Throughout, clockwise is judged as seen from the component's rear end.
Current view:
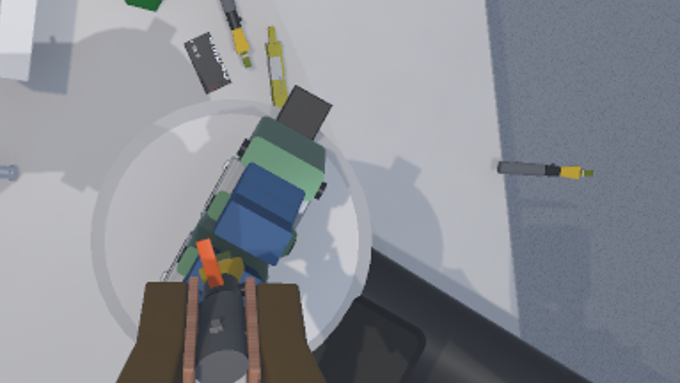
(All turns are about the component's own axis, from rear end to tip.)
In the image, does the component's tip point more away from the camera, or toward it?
away
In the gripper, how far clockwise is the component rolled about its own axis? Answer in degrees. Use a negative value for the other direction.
-18
